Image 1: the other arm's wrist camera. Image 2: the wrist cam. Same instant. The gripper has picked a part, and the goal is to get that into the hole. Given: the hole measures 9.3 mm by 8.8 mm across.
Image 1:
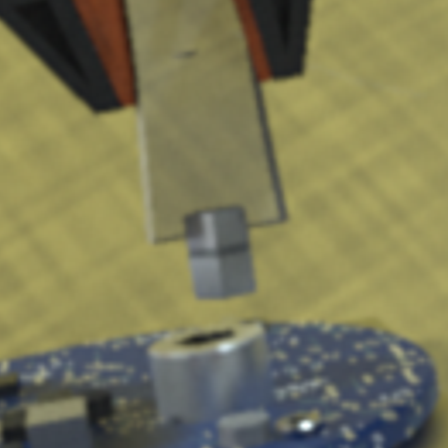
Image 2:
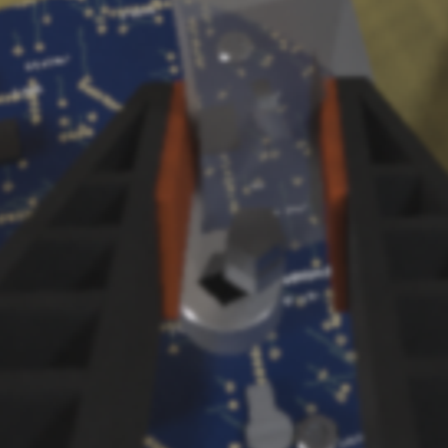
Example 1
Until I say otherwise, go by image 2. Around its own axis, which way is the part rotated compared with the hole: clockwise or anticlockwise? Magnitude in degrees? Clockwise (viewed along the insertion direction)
8° anticlockwise

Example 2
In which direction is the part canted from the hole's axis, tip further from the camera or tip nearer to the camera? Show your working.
Tip at [255, 269]
50 mm back along its center line: [257, 75]
If it were straight, that would be at [248, 93]
The difference has a component of 17.8 px further from the camera
At about 7.12 px/mm, that's 17.8 / 7.12 = 2.5 mm
Its rear end leans asin(2.5 / 50) = 3° that way, so its tip points nearer to the camera
Final answer: nearer

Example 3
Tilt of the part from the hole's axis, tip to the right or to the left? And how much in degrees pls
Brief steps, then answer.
Tip at [255, 269]
50 mm back along its center line: [257, 75]
If it were straight, that would be at [248, 93]
The difference has a component of 10.4 px to the right
At about 8.33 px/mm, that's 10.4 / 8.33 = 1.2 mm
Its rear end leans asin(1.2 / 50) = 1° that way, so its tip points to the left
Final answer: 1° left

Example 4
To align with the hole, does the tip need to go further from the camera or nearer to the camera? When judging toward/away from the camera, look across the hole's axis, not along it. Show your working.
Image 2: tip at [255, 269], hole at [228, 277]
Image 1: tip at [227, 295], hole at [206, 338]
Let g be the gap along the axis, d the offset away from image 2's camera, and s the offset to the right in image 2
s ≈ 4.1 mm
In image 2 it looks 0.8 mm out along the axis: 0.41 g + 0.91 d - 0.02 s = 0.8
In image 1 it looks 5.3 mm out along the axis: 0.98 g + 0.19 d - 0.02 s = 5.3
Solving: g = 5.8 mm, d = -1.6 mm
Final answer: further
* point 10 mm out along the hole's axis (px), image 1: [193, 267]
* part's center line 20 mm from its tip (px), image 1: [206, 149]
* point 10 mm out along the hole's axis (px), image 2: [226, 248]
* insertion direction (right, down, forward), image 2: [-0.01, 0.61, 0.79]
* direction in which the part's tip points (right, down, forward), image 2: [-0.04, 0.65, 0.76]
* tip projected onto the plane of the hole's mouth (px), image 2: [255, 285]
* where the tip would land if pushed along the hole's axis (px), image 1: [234, 335]

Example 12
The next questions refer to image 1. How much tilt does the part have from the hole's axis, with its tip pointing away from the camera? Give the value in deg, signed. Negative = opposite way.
-3

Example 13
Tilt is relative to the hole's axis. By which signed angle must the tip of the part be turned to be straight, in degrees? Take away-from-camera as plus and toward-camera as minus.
+3°
